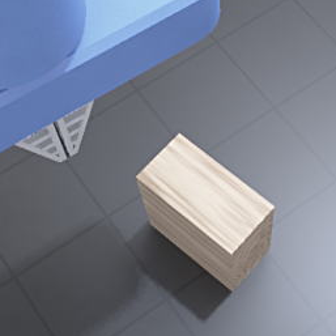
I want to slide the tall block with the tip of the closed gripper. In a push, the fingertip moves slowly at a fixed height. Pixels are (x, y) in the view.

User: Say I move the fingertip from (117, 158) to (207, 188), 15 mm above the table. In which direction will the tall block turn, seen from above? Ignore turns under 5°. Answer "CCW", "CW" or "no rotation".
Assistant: CW
